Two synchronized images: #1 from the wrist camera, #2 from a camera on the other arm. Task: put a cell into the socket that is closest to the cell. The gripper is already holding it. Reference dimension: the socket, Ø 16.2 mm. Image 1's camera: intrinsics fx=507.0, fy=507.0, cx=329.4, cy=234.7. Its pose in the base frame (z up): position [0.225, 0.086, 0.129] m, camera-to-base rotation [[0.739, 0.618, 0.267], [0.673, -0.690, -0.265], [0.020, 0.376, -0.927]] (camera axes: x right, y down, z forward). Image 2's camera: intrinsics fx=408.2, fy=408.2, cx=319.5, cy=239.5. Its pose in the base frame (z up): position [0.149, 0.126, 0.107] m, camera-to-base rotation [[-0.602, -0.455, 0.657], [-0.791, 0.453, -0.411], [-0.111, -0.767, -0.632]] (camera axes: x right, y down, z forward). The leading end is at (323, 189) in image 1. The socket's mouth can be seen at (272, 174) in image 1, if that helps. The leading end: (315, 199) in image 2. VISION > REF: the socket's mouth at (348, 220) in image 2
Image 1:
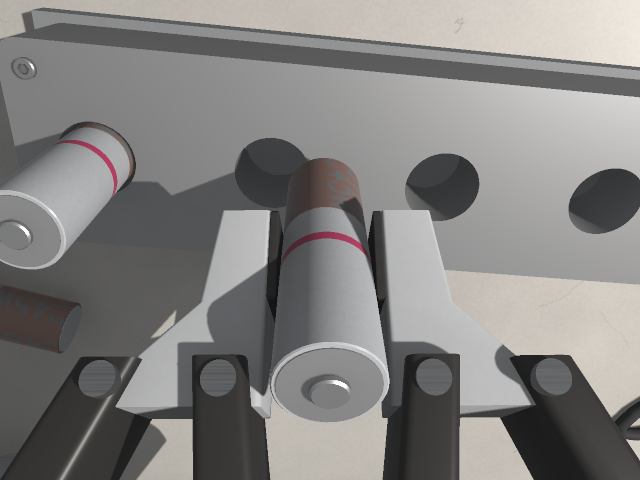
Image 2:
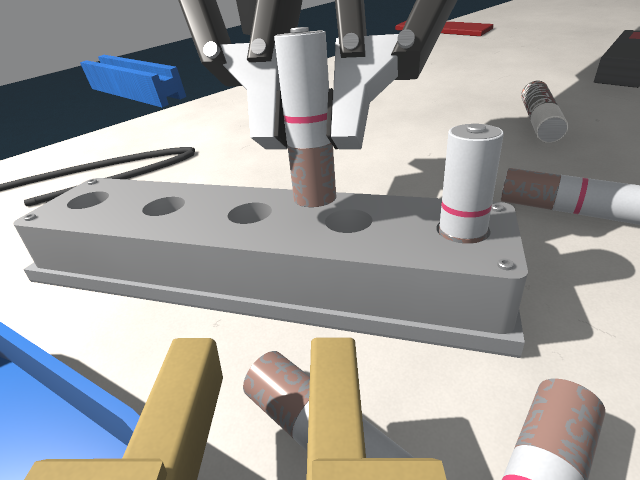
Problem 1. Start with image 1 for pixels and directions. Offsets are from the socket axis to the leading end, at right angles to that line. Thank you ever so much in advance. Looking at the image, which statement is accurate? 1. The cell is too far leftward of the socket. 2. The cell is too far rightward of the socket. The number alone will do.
2

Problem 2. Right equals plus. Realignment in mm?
-10.9 mm

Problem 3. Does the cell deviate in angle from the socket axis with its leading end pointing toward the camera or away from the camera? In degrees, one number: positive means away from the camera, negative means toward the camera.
-3

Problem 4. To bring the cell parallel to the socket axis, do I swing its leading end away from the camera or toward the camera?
away

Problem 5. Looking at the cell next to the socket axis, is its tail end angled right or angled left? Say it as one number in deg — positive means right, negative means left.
+1

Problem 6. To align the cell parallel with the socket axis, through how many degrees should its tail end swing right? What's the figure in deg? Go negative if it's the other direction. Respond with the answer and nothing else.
-1
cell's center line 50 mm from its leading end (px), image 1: (329, 387)
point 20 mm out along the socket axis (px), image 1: (262, 217)
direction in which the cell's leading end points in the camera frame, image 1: [-0.02, -0.55, 0.84]
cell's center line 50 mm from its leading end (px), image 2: (299, 32)
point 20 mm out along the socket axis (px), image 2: (346, 165)
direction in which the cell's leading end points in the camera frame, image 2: [0.08, 0.87, 0.48]
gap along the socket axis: 7.7 mm
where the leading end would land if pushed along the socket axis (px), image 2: (317, 219)
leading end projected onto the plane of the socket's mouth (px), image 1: (323, 174)
